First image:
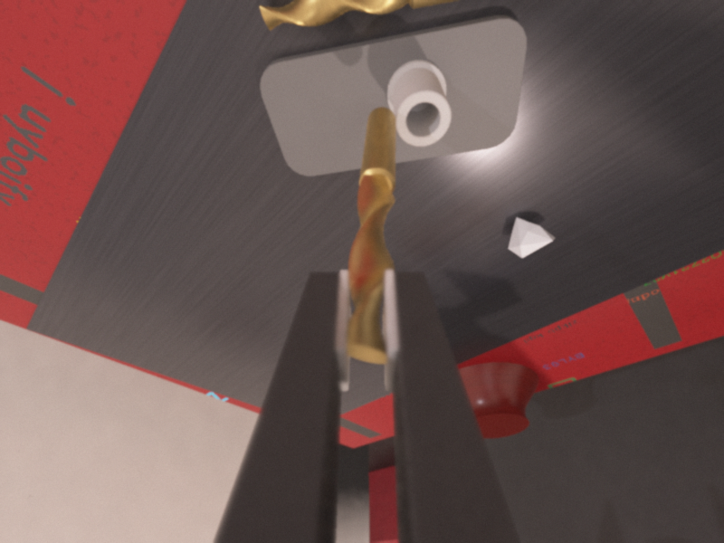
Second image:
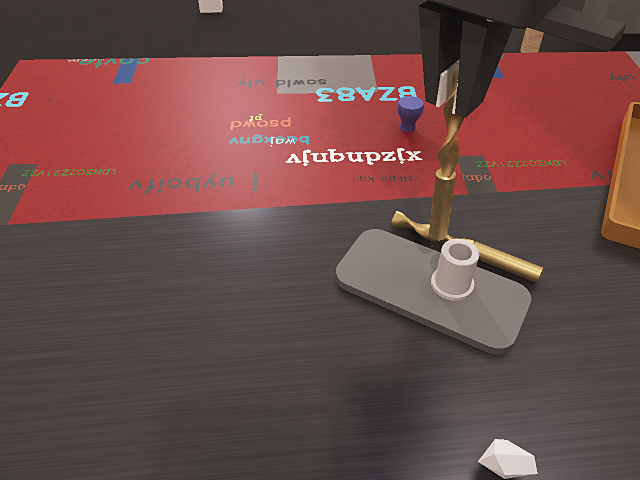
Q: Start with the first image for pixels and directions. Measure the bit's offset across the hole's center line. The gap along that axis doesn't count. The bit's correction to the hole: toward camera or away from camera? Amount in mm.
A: Away from camera, 4.4 mm.

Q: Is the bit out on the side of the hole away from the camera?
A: No

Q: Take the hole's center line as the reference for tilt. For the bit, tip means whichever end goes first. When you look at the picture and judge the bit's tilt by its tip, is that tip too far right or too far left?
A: The tip is too far right.

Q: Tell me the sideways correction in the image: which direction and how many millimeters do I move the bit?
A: Right, 14.7 mm
